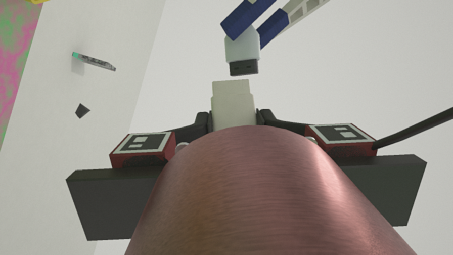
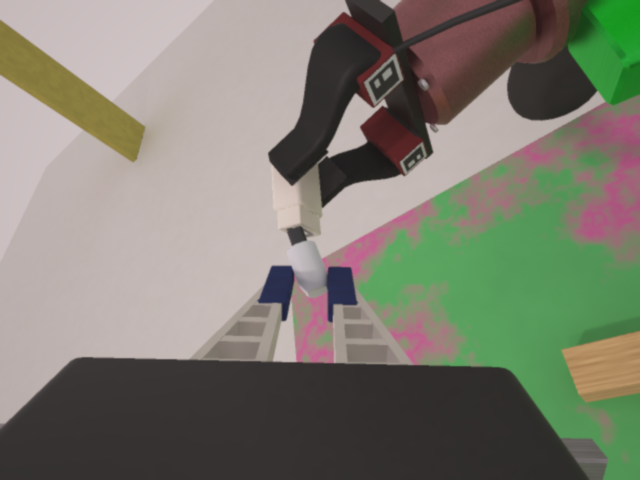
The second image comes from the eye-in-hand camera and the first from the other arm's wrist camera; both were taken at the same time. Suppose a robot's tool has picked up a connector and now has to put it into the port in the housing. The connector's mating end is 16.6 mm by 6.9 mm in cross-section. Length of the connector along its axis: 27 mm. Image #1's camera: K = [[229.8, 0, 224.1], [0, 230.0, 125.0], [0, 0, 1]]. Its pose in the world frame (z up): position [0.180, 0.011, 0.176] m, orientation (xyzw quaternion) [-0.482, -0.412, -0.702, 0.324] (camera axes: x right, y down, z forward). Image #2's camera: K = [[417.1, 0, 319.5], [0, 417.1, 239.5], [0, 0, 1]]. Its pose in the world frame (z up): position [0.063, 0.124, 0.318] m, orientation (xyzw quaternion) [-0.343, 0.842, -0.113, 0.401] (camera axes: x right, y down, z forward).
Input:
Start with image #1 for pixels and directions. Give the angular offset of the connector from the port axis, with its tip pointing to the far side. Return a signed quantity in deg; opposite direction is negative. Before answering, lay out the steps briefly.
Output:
Tip at (244, 74)
20 mm back along its center line: (241, 40)
If it were straight, that would be at (240, 44)
The difference has a component of 5.2 px to the near side
At about 0.92 px/mm, that's 5.2 / 0.92 = 5.7 mm
Its rear end leans asin(5.7 / 20) = 17° that way, so its tip points to the far side
So: 17
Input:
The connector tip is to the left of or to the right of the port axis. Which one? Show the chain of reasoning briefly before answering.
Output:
Tip at (244, 74), port at (229, 83)
Gap along the axis ≈ 4.2 mm
Pushed straight in, it lands at (245, 81)
Its miss has a component of 15.3 px right
Scale that way ≈ 1.7 px/mm
Offset = 15.3 / 1.7 = 9.0 mm
So: Right
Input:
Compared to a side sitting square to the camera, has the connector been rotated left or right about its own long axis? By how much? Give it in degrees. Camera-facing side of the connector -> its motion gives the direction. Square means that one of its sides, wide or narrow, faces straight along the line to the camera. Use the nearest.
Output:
Left, 12°
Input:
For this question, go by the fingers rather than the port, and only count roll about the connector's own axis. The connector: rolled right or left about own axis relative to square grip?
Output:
Right
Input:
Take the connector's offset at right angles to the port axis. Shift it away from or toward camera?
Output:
Away
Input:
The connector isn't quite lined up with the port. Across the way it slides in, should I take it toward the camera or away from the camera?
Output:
away
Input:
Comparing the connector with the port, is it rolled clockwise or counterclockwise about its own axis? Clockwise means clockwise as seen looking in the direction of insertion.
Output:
Clockwise
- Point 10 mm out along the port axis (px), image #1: (228, 68)
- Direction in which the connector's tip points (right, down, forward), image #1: [0.08, 0.99, 0.08]
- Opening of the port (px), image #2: (300, 232)
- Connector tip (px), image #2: (296, 235)
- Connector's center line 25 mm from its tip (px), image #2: (315, 286)
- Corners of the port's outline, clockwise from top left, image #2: (284, 229), (298, 225), (315, 235), (301, 238)
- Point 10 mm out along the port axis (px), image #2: (301, 253)
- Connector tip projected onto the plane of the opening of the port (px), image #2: (295, 226)
